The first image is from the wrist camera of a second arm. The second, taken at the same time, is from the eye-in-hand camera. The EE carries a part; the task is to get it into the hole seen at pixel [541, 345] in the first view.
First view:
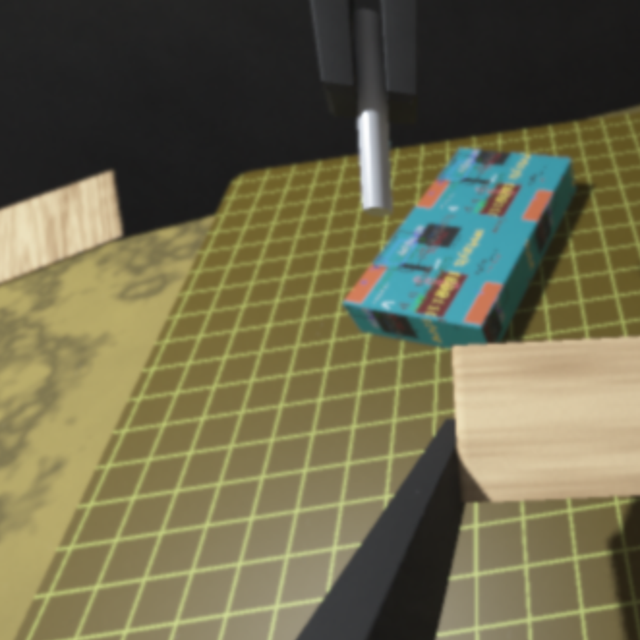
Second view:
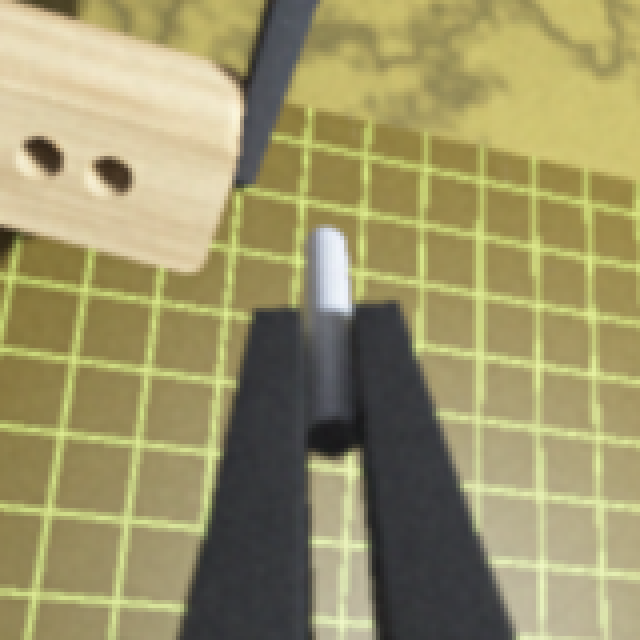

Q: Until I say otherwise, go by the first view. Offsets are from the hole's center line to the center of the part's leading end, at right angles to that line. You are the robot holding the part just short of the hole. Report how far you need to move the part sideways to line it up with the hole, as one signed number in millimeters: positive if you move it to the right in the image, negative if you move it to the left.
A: +32 mm
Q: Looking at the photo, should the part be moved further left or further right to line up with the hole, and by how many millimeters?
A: Further right, 32 mm
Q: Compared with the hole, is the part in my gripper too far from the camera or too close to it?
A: It's too close to the camera.
